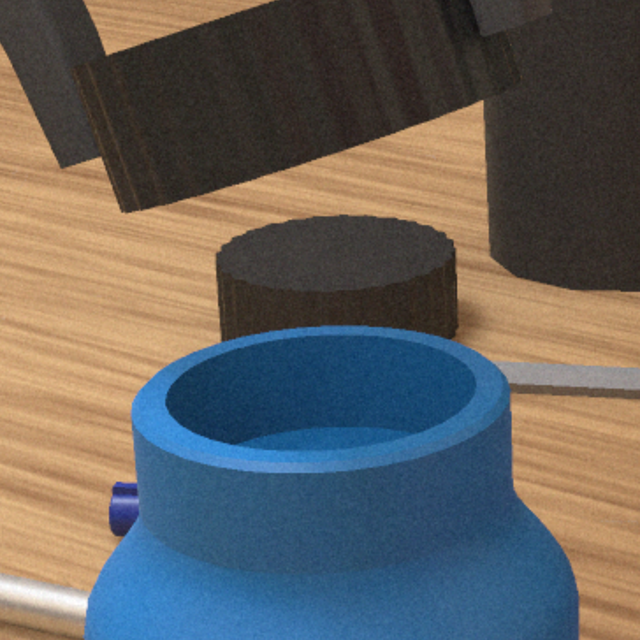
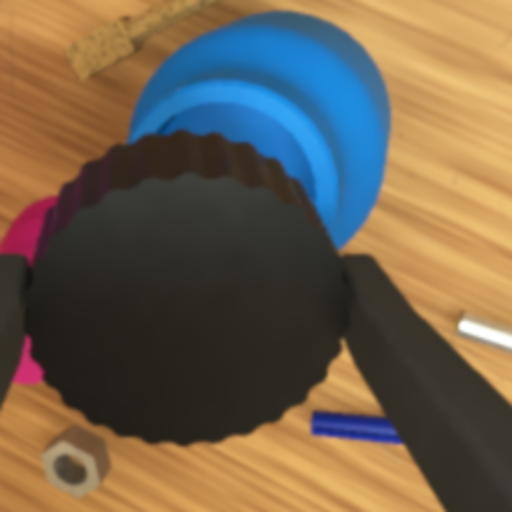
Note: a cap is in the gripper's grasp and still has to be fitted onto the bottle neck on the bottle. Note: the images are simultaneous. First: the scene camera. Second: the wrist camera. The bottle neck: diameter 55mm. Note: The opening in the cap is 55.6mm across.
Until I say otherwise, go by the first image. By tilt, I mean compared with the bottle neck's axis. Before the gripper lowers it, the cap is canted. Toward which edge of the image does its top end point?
Left
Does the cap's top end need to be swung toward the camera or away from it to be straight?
The top end needs to be swung toward the camera.
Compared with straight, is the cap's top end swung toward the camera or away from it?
The top end is swung away from the camera.
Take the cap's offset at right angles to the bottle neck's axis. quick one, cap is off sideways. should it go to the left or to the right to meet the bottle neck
to the left
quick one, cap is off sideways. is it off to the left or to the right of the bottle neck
to the right
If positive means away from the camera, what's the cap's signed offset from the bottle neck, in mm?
+4.5 mm
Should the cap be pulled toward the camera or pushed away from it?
pulled
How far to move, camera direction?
4.5 mm toward the camera.
